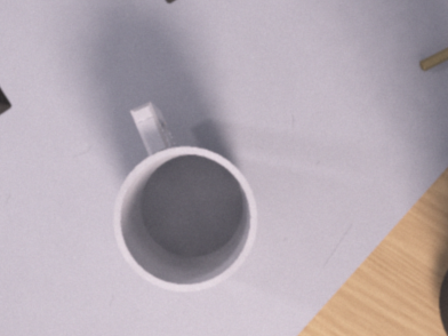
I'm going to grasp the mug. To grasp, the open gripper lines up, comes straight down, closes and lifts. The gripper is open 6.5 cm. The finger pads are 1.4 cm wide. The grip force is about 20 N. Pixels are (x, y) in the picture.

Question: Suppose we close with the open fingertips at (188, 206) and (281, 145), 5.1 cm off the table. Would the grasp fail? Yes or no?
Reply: No
